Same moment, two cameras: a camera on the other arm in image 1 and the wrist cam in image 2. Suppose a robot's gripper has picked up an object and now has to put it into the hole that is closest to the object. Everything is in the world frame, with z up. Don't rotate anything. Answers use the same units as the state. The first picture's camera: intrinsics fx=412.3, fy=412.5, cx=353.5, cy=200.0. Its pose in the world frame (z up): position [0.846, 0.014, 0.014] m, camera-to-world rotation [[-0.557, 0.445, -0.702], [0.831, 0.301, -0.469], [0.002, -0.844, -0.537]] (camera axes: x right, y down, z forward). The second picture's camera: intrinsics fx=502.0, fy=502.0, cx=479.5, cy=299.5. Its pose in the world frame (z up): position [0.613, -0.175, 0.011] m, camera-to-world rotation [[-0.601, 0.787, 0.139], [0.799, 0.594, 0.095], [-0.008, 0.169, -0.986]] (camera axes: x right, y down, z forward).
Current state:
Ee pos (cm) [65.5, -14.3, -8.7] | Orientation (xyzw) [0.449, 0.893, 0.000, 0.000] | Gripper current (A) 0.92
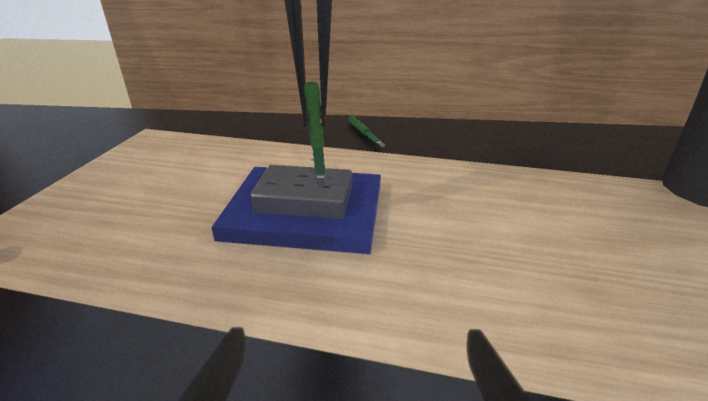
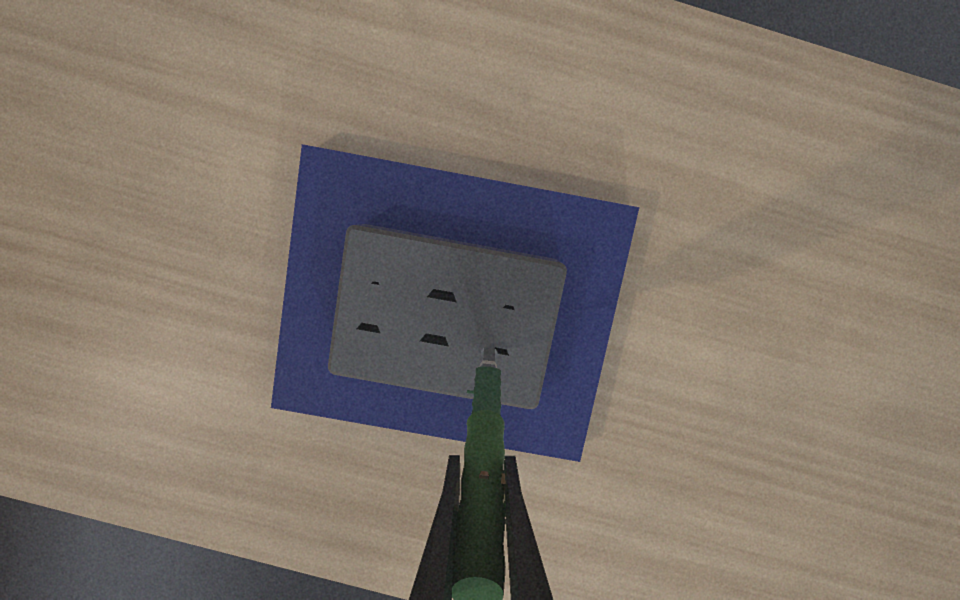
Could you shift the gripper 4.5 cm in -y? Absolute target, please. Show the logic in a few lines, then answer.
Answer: Now at [65.5, -14.3, -8.7]
Move by [0.0, -4.5, 0.0]
x: 65.5 + 0.0 = 65.5
y: -14.3 - 4.5 = -18.8
z: -8.7 + 0.0 = -8.7
Answer: [65.5, -18.8, -8.7]

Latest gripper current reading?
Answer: 0.92 A
